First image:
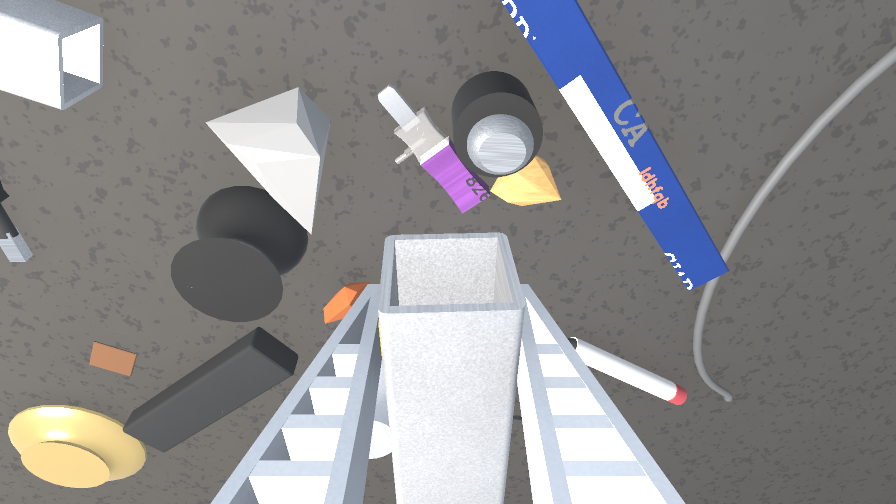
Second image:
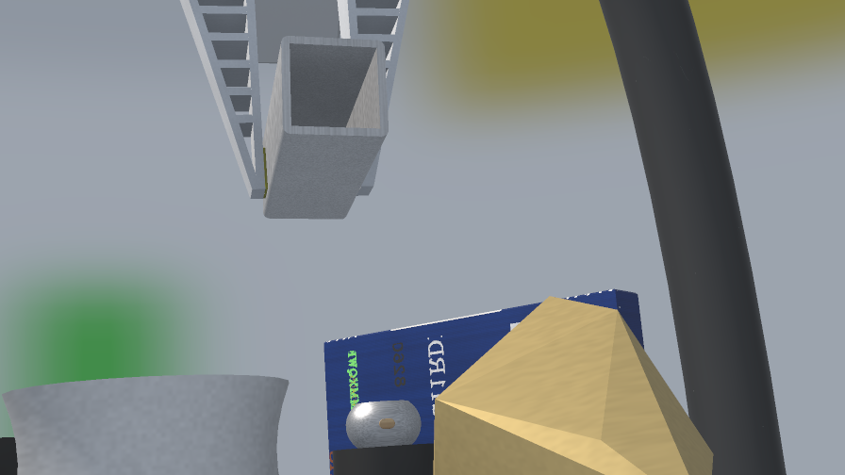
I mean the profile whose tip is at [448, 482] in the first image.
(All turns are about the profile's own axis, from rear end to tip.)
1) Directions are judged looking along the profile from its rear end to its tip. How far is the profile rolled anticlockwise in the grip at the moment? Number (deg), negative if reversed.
3
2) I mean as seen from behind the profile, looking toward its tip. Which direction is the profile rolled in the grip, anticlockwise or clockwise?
Anticlockwise
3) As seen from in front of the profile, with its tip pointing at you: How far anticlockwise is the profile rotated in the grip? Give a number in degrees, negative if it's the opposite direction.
-3
